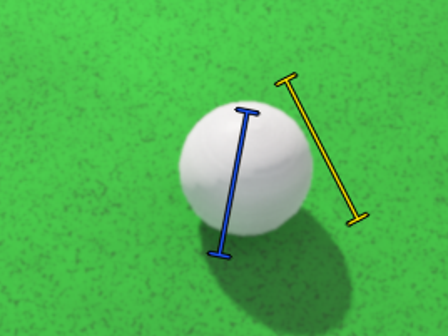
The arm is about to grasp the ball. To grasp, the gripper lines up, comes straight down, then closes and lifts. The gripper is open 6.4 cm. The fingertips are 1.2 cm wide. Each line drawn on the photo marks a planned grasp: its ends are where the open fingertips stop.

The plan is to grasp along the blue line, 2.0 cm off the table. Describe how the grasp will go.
It's held firmly, and lifts cleanly.
